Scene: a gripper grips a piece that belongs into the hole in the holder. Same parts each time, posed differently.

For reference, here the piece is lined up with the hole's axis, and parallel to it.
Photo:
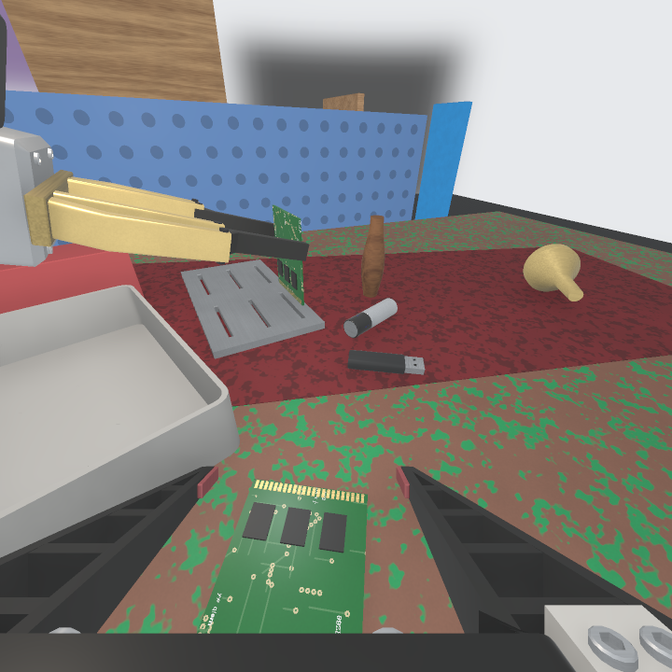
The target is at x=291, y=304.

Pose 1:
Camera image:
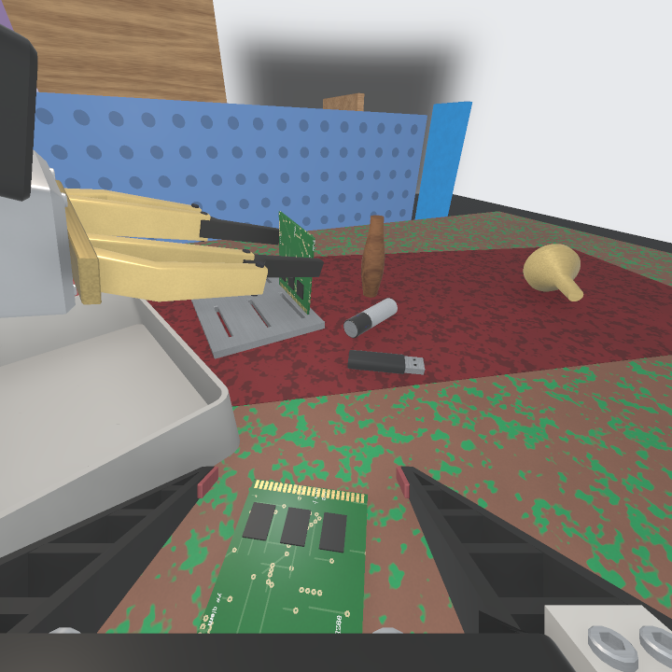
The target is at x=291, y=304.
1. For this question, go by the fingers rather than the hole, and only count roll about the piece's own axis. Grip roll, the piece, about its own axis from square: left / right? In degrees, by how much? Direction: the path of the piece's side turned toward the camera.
4° left

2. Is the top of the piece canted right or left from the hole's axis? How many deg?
4° right

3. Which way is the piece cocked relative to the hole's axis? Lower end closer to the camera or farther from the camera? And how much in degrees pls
8° farther

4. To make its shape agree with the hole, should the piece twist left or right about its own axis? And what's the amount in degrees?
6° left

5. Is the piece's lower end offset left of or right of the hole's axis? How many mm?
1.9 mm right

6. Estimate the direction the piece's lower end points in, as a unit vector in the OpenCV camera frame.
[-0.12, 0.74, 0.66]

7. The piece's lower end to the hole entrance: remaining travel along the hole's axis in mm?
4.1 mm

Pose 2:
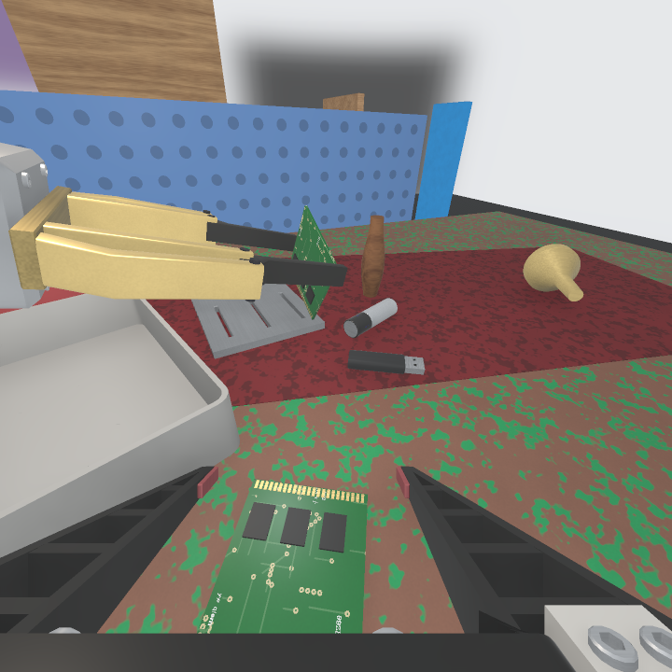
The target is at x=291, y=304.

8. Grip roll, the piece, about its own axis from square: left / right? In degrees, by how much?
0°

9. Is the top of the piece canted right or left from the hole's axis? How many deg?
12° right

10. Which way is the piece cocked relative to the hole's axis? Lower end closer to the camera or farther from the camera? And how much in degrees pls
31° farther

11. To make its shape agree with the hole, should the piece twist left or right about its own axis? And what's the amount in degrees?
0°

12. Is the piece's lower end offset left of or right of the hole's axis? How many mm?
8.0 mm right

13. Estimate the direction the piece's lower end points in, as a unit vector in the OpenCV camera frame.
[-0.29, 0.41, 0.86]

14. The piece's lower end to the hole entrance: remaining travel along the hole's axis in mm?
15.8 mm

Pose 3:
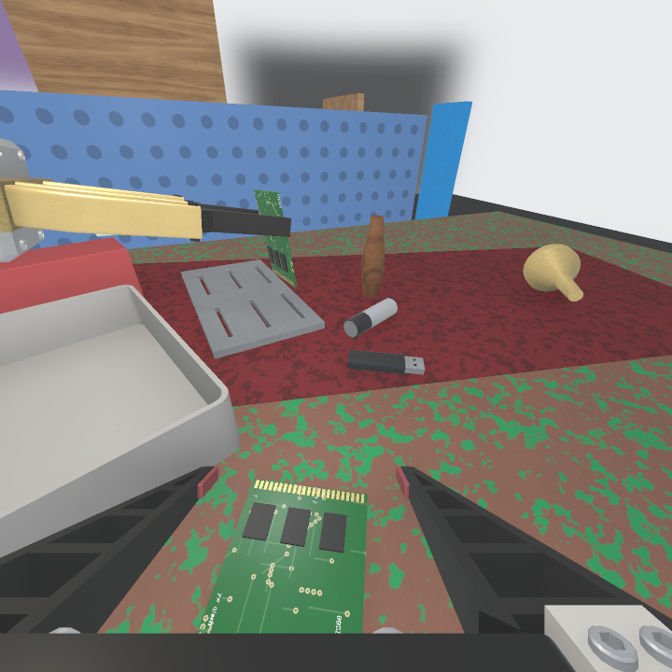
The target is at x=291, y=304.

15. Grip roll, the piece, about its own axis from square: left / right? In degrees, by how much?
0°

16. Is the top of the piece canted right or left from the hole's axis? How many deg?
8° left

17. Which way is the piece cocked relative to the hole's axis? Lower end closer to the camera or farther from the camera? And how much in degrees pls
4° closer

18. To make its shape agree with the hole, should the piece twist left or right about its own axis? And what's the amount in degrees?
0°

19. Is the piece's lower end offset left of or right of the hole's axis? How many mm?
4.4 mm left

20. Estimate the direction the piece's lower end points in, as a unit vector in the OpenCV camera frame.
[0.12, 0.84, 0.52]

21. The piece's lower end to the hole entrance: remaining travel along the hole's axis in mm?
23.1 mm

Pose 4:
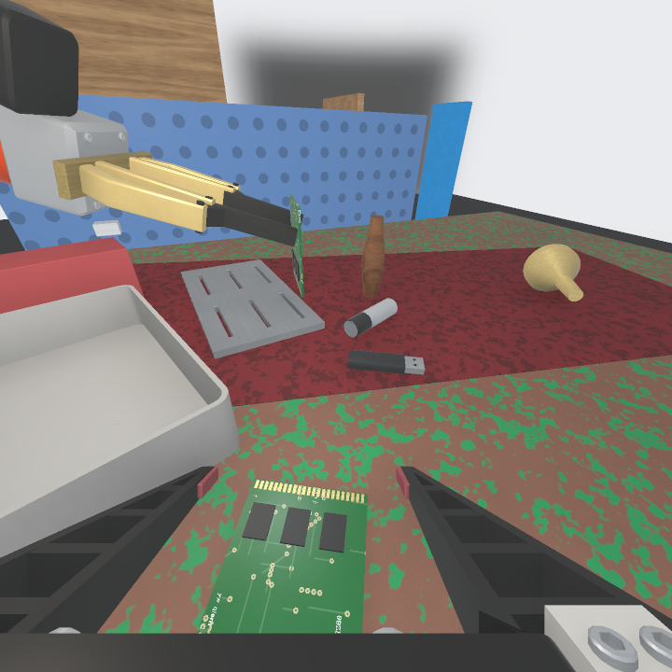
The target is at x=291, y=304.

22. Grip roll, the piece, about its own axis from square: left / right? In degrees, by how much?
13° right

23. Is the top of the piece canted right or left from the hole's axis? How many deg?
0°

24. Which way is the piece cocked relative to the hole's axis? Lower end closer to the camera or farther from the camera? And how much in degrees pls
0°

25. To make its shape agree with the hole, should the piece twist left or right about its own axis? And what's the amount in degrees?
16° right

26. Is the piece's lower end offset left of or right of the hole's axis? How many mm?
6.5 mm right

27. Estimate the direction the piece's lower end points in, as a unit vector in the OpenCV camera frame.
[-0.02, 0.83, 0.56]

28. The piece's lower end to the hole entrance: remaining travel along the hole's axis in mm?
16.7 mm

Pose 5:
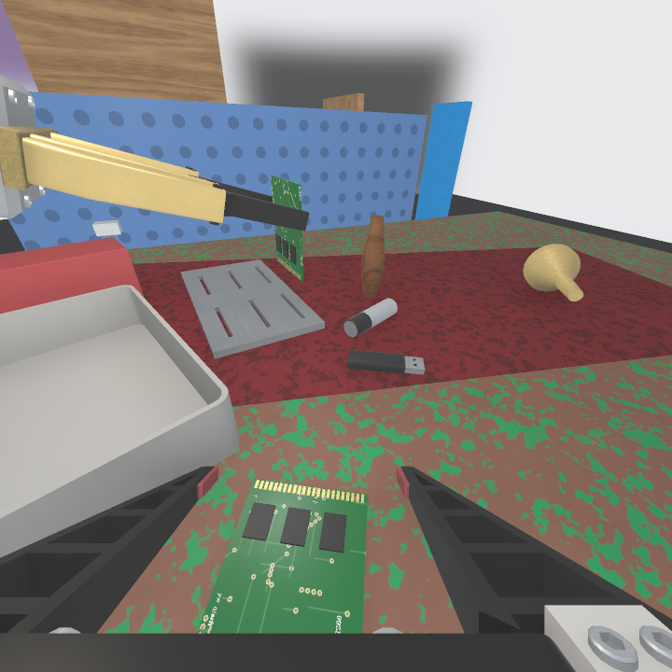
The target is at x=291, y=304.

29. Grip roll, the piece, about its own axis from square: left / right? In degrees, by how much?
0°

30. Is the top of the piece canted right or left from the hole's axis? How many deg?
1° right

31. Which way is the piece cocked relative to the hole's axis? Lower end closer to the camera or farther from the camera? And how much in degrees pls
0°

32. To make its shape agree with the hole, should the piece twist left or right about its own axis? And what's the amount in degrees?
0°

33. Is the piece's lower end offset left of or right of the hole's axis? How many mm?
0.1 mm right

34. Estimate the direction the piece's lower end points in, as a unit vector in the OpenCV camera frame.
[-0.03, 0.83, 0.56]

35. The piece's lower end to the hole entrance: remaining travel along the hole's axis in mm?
29.5 mm

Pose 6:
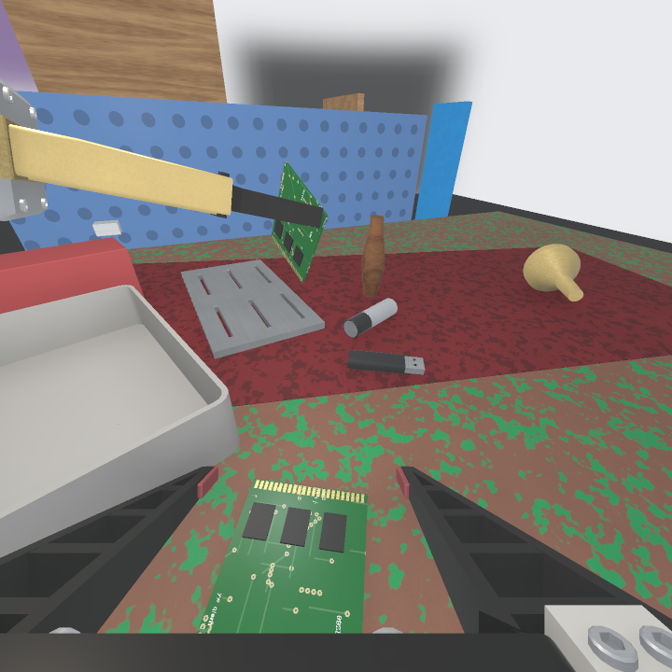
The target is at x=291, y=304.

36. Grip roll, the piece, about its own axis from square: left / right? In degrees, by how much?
11° right

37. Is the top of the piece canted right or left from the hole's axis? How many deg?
13° right

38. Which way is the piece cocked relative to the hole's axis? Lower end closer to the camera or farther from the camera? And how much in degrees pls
28° farther

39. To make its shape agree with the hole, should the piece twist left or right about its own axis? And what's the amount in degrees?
9° left

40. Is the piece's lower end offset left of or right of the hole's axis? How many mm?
1.1 mm left

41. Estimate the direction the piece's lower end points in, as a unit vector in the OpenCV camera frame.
[-0.31, 0.47, 0.83]

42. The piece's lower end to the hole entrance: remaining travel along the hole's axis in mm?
37.0 mm

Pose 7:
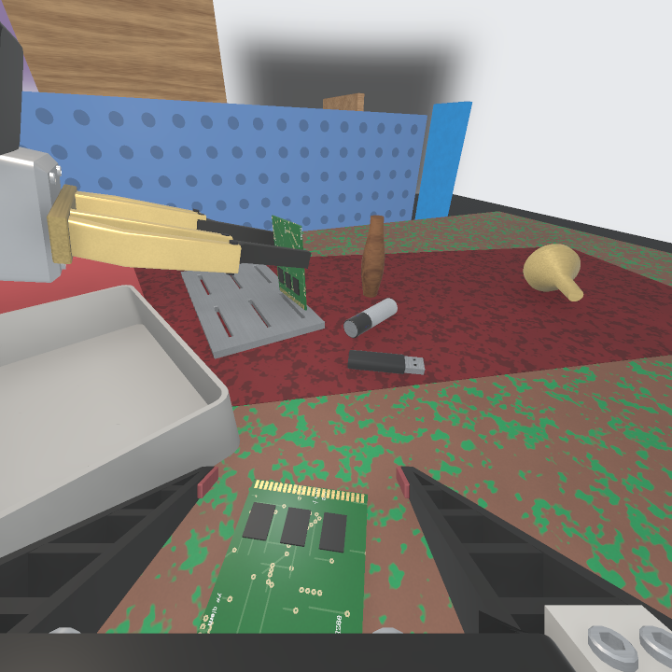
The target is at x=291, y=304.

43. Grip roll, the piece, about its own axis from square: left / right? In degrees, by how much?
0°

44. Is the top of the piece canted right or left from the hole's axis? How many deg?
1° left

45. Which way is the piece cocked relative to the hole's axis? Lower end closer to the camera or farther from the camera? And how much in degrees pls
3° closer

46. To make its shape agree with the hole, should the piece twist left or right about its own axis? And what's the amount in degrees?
3° left

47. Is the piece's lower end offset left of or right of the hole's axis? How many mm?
1.1 mm right

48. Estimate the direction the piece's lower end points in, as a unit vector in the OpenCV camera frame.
[0.01, 0.85, 0.53]

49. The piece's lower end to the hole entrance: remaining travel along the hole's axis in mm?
2.9 mm
